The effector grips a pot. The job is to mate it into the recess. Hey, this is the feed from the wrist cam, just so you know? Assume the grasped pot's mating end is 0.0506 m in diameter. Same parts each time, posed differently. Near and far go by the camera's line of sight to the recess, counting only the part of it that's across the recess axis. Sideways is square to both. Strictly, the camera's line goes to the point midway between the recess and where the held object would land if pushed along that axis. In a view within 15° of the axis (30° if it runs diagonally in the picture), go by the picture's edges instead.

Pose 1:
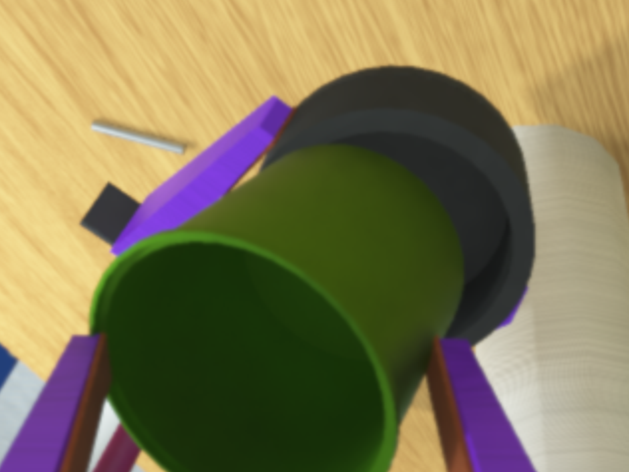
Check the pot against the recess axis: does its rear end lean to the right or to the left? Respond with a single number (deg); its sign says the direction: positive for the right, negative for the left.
-16
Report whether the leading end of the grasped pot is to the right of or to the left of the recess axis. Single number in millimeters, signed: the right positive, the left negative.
-7
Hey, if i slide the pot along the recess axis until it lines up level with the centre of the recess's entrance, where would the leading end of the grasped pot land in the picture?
[349, 243]

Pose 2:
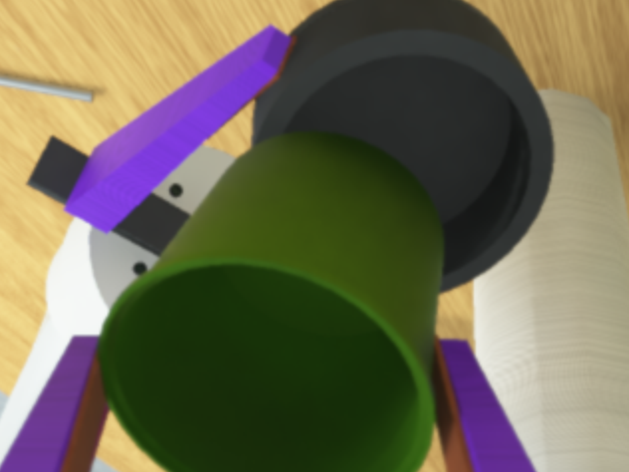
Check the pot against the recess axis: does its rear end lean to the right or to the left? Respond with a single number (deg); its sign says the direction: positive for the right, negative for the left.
-14
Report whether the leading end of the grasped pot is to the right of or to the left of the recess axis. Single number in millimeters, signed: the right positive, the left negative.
-18
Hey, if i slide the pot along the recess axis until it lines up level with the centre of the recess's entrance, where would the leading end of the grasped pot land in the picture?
[320, 220]

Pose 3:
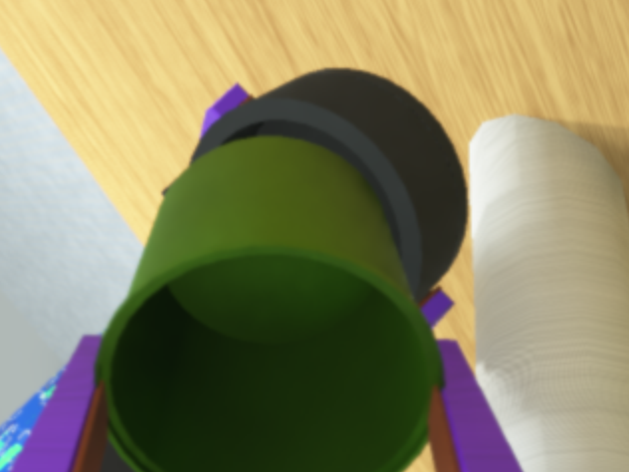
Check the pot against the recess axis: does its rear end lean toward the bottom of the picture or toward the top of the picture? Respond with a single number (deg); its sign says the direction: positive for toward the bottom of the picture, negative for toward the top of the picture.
23
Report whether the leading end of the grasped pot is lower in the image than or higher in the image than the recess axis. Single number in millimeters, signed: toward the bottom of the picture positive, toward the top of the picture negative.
-1
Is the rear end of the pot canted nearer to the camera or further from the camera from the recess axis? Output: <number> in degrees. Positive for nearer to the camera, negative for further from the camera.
22
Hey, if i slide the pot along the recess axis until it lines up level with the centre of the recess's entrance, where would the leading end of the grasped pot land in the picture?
[307, 221]

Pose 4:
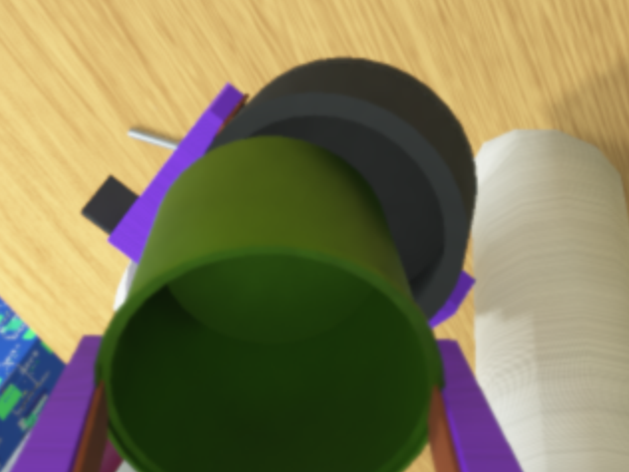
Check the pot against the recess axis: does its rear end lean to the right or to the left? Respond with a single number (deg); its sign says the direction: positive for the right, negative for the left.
15
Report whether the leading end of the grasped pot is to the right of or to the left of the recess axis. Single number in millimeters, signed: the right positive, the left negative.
-8
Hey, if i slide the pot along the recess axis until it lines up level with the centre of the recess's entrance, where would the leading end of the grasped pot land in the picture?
[285, 224]
